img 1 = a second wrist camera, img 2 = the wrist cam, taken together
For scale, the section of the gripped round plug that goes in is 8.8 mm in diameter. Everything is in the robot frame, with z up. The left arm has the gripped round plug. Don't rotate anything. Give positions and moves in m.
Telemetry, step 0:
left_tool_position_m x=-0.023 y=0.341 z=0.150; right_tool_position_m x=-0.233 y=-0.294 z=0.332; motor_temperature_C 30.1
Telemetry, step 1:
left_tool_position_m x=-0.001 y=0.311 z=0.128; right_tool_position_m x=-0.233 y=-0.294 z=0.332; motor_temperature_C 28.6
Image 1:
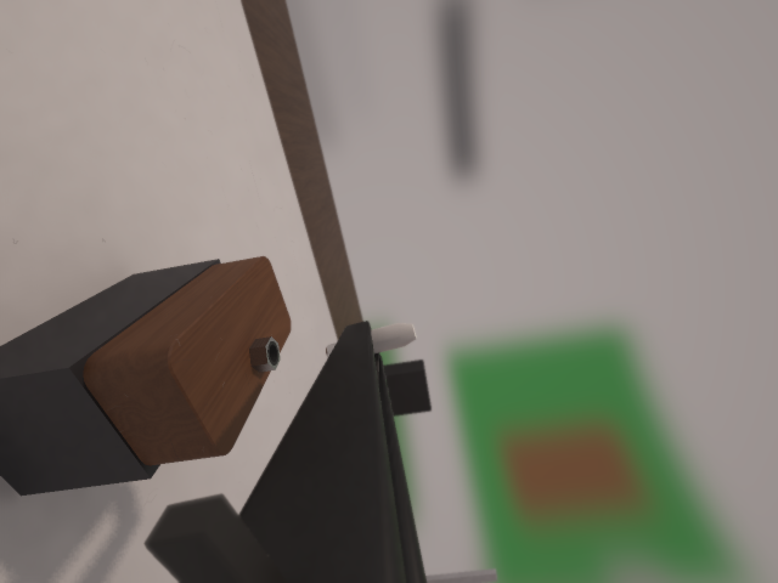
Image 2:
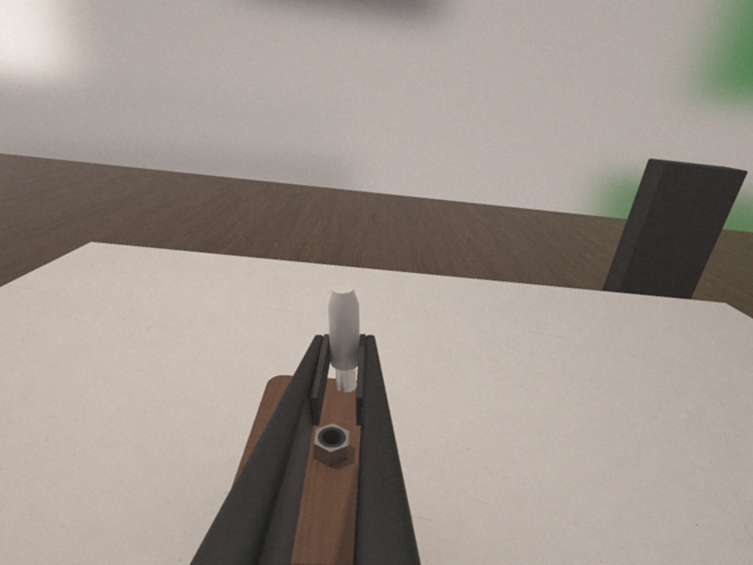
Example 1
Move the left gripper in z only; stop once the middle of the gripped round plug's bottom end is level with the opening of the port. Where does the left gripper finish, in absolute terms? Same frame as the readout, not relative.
x=-0.001 y=0.311 z=0.099
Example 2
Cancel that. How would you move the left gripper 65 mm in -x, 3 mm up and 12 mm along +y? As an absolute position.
x=-0.066 y=0.323 z=0.131
